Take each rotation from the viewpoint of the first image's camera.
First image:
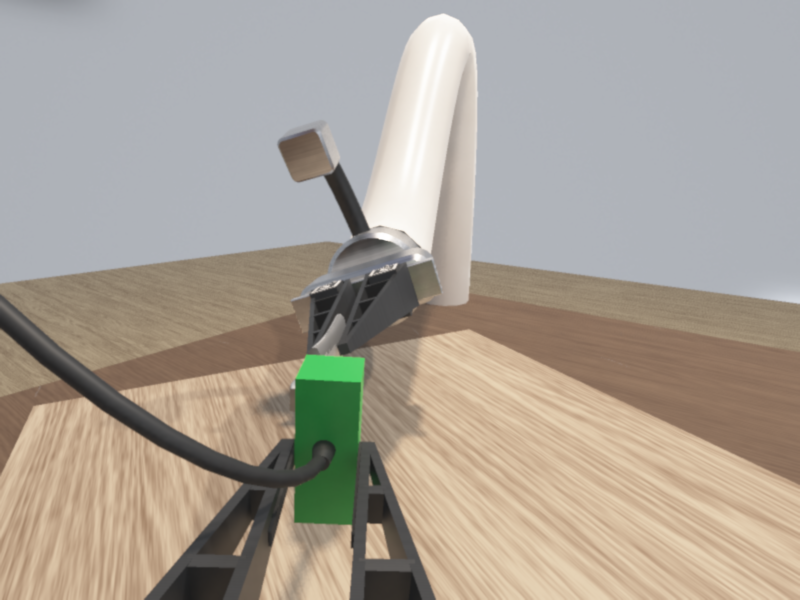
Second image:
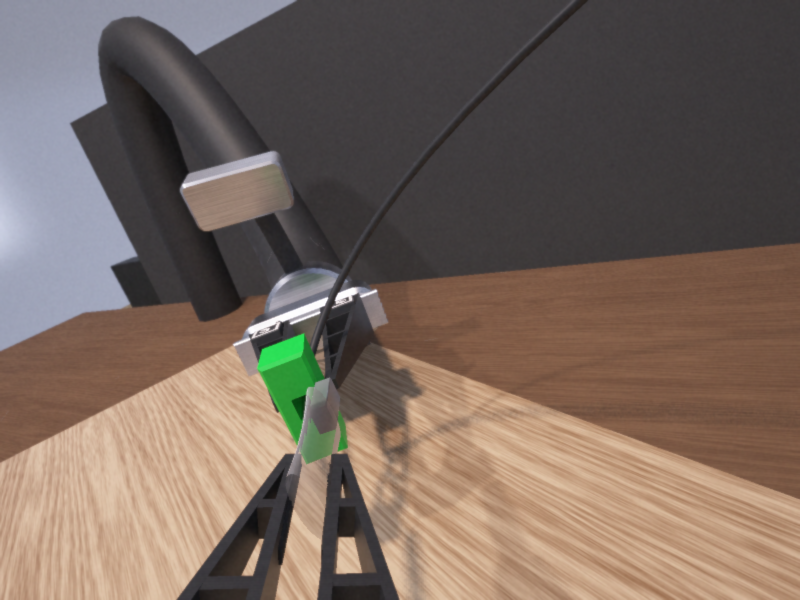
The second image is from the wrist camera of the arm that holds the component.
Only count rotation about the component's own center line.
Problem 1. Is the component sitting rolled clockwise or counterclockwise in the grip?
Clockwise

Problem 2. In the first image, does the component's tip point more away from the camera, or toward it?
Toward
